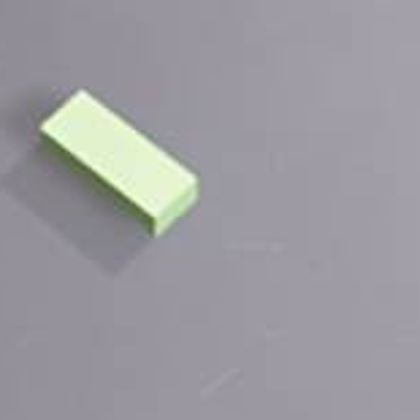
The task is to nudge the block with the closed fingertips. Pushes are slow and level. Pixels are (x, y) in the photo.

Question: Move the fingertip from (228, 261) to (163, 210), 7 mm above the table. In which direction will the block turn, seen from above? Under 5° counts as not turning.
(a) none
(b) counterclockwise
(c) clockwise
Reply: a
